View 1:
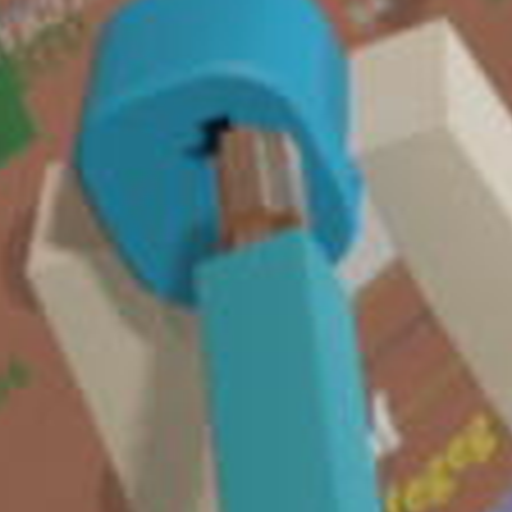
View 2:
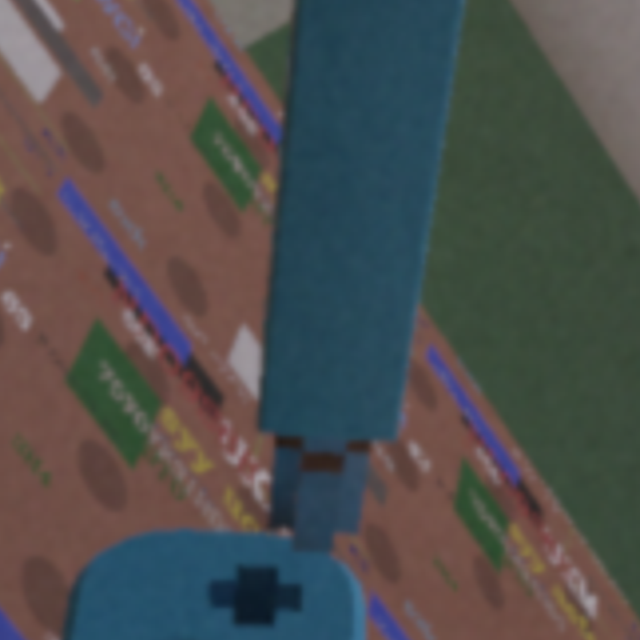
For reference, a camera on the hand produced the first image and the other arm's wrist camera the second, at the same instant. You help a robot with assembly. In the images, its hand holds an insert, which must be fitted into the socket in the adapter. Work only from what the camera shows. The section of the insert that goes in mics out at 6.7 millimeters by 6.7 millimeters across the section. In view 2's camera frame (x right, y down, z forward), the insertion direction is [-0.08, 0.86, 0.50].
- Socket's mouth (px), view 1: (226, 151)
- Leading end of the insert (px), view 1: (254, 152)
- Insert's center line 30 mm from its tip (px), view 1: (290, 431)
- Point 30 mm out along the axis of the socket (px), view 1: (202, 358)
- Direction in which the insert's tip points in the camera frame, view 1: [-0.16, -0.72, 0.68]
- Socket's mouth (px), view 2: (255, 595)
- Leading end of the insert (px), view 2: (313, 517)
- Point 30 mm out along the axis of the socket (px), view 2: (272, 242)
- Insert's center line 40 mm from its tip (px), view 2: (362, 110)
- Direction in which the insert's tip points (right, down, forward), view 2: [-0.11, 0.70, 0.70]
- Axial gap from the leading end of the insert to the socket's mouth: 5.8 mm
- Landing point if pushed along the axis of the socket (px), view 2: (309, 580)
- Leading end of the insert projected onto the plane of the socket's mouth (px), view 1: (258, 116)
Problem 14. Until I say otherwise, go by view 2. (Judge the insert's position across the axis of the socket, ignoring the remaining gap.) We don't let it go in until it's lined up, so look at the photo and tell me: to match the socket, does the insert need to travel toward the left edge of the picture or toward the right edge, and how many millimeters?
Toward the left edge, 3.9 mm
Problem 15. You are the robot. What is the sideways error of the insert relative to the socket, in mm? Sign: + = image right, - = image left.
+3.9 mm
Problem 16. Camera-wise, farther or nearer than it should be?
Farther
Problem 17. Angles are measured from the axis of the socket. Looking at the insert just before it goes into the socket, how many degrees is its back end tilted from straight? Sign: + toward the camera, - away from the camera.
+15°
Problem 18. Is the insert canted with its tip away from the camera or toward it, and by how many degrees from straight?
Tip away from the camera, 15°
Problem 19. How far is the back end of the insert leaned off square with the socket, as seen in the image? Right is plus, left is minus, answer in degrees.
2°
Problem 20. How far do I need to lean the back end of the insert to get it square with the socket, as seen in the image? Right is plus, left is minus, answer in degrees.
-2°
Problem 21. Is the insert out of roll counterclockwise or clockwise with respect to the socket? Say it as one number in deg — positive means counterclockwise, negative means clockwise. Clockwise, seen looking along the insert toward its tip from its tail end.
1
